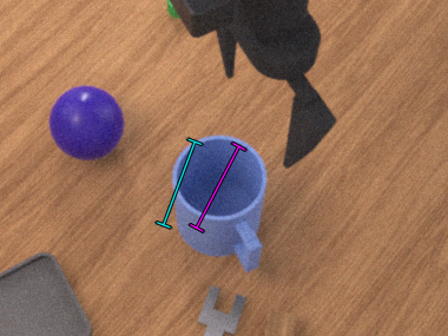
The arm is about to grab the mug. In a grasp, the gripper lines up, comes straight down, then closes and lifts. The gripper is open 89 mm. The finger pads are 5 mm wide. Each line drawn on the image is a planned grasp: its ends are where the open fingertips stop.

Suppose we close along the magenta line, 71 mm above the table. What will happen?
It's held firmly, and lifts cleanly.
